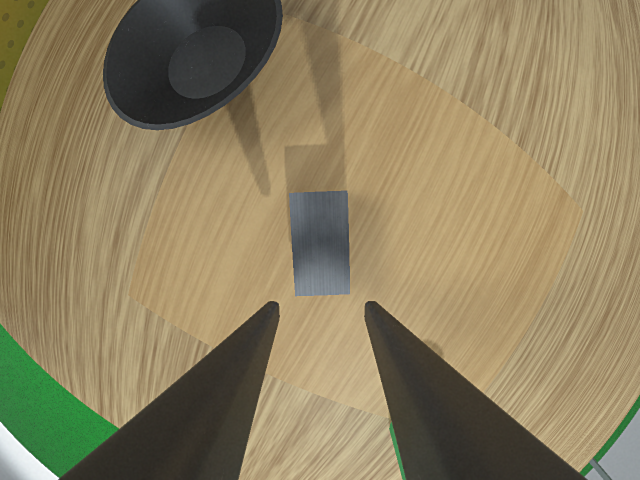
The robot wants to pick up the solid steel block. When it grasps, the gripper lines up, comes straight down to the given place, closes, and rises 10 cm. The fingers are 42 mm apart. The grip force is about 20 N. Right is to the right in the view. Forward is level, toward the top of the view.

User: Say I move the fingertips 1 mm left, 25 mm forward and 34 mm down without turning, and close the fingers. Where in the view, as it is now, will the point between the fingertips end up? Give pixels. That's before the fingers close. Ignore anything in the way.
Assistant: [320, 248]

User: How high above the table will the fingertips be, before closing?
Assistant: 27 mm

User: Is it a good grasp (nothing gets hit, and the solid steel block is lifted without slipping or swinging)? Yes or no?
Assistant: Yes

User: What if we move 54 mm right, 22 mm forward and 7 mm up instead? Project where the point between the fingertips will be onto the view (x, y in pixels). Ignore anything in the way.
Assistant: [436, 271]

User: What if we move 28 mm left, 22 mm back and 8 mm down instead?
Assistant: [270, 340]

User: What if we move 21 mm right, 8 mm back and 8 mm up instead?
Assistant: [366, 332]
